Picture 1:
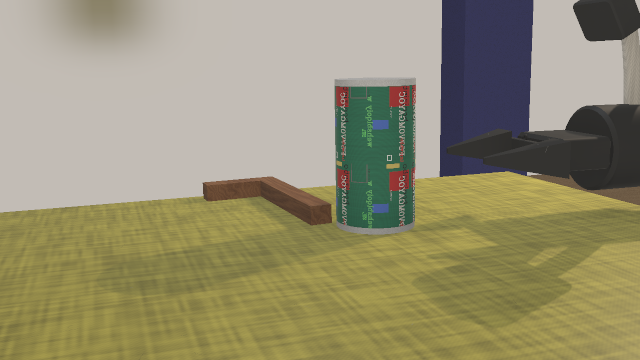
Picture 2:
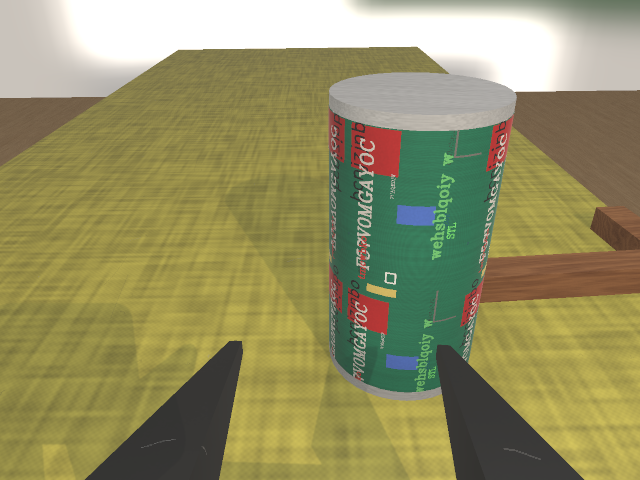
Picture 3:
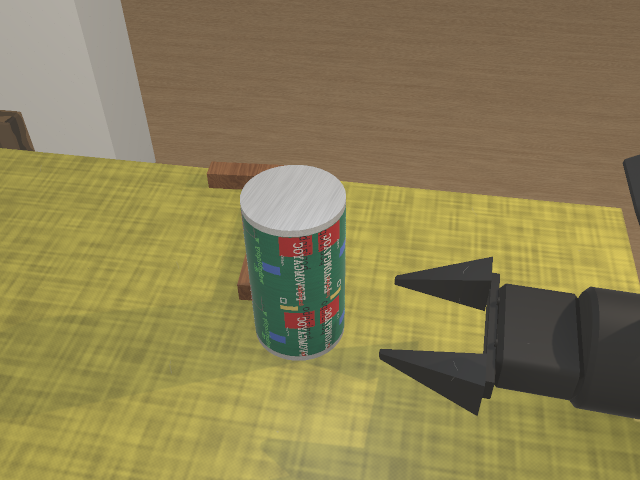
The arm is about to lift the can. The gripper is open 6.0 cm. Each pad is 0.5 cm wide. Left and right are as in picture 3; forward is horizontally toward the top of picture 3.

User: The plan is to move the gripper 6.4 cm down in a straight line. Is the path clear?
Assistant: No.
